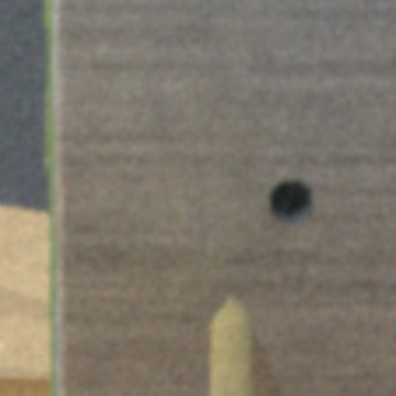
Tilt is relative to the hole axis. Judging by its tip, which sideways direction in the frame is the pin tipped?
Right

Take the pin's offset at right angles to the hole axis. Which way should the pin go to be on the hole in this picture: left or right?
right

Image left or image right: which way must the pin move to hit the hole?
Image right

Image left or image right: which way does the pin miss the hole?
Image left

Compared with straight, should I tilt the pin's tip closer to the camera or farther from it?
Closer to the camera.

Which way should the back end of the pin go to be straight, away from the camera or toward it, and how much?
Away from the camera, 3 degrees.

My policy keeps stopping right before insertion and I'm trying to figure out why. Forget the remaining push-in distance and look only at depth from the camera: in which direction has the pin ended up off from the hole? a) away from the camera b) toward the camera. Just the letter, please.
a

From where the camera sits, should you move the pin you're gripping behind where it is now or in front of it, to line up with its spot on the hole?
In front

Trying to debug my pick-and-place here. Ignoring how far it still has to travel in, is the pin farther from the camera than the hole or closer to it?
Farther
